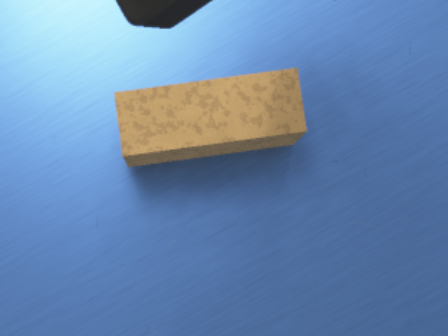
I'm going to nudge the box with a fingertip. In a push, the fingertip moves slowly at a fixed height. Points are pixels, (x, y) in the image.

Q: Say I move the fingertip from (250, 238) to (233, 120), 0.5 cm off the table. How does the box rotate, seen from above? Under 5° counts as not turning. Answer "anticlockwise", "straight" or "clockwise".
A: anticlockwise
